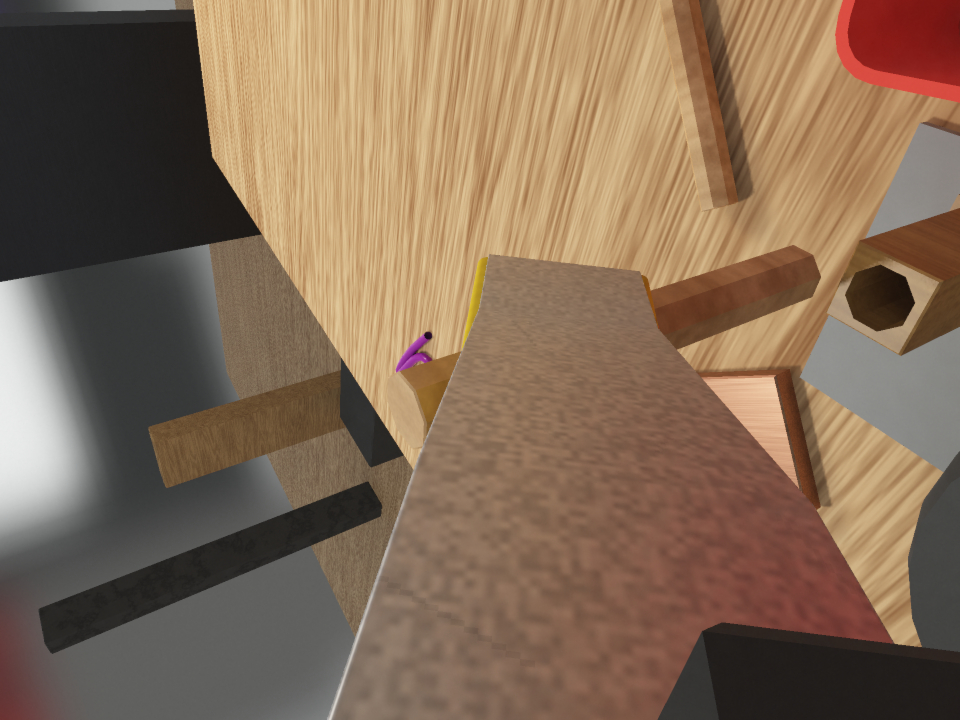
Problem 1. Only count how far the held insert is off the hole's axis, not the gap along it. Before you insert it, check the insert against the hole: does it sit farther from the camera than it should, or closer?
Farther
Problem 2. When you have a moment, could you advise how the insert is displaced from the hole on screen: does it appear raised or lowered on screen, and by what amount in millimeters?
Raised, 10.1 mm
